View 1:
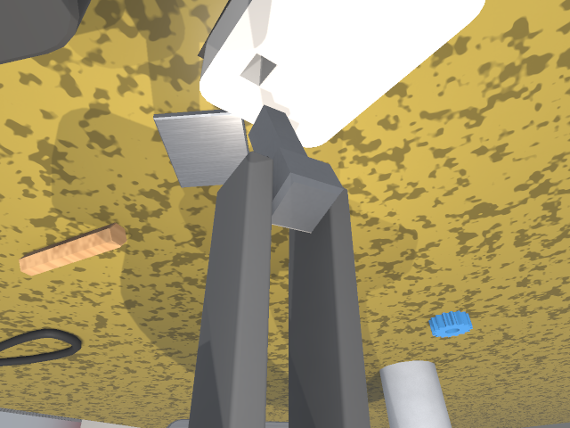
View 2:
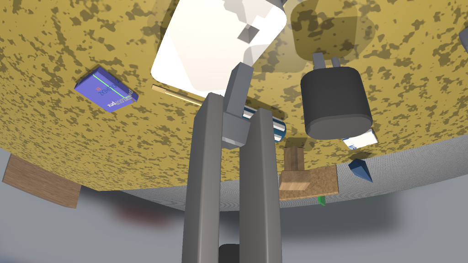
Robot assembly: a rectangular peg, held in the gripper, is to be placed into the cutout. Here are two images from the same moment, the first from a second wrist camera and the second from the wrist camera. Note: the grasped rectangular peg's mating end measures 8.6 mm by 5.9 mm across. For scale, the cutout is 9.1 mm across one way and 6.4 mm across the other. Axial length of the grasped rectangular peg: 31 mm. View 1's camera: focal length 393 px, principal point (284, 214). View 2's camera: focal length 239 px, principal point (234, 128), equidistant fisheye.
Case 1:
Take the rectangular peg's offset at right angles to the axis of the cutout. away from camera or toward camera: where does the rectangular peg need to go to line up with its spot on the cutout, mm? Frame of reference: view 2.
toward camera, 2 mm
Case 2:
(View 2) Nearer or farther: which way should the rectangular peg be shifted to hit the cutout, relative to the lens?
Nearer
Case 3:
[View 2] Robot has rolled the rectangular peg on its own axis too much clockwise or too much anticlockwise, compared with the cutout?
anticlockwise
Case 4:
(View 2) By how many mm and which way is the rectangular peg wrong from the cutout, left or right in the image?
3 mm left
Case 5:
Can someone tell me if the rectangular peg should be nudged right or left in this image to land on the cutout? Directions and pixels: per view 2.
It should be nudged right.
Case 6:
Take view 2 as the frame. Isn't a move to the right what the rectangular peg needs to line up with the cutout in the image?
Yes
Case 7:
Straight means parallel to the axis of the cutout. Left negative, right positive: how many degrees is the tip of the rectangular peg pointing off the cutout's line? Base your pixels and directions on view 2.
15°
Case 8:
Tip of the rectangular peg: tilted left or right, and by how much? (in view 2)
Right by 15°
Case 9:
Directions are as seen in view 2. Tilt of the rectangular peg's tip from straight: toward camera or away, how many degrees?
Toward, 16°
